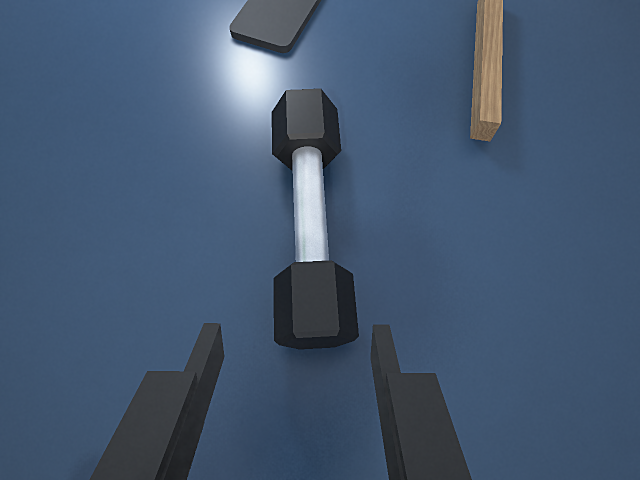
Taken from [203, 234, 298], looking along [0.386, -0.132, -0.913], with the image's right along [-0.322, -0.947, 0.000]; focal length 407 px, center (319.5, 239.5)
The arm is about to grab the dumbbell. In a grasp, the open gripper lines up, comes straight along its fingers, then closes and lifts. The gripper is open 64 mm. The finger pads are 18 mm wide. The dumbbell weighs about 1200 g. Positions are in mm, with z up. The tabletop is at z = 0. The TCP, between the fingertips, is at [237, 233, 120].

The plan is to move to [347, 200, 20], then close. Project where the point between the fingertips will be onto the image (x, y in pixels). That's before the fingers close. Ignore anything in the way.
[301, 213]

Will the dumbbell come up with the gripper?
Yes.
